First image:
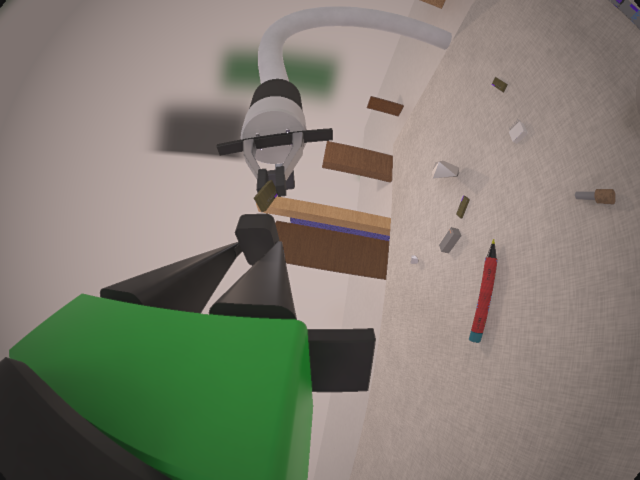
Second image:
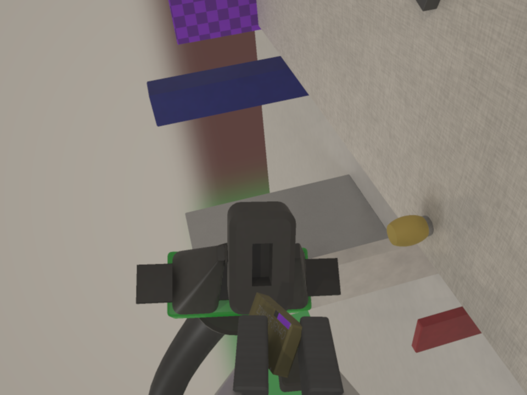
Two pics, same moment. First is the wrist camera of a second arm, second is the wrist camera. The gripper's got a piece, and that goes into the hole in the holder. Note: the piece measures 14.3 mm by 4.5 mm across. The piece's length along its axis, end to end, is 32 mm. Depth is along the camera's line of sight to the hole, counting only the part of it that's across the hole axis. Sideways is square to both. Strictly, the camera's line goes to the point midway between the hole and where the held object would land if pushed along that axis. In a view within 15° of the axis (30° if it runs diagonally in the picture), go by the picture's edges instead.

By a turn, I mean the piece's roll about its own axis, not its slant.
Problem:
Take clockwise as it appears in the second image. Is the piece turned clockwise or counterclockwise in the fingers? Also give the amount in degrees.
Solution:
clockwise, 19 degrees
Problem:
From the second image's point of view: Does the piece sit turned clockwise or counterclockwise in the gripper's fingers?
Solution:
clockwise
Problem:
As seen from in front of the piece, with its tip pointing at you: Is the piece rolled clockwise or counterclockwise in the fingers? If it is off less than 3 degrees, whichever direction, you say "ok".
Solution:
counterclockwise
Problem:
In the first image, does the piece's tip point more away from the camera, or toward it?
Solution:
toward
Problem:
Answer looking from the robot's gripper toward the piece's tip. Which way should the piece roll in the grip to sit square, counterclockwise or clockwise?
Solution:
counterclockwise
